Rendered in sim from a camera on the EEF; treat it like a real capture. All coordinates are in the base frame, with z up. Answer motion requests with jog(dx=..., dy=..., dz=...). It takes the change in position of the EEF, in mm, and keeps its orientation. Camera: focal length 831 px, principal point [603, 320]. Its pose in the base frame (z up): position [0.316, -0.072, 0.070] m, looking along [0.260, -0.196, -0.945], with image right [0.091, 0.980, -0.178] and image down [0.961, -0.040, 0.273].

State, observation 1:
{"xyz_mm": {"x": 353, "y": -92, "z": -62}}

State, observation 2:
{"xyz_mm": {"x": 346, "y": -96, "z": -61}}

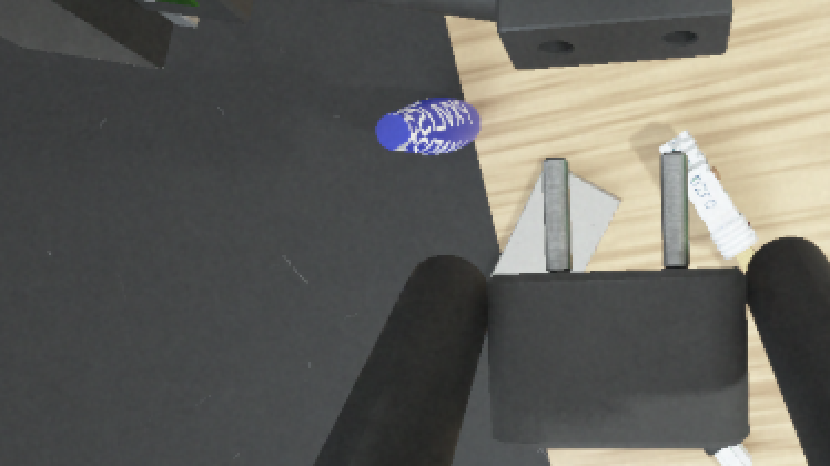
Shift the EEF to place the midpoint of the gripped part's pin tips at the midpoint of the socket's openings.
jog(dx=-17, dy=2, dz=1)
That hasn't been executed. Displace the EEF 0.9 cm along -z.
jog(dx=0, dy=0, dz=-9)
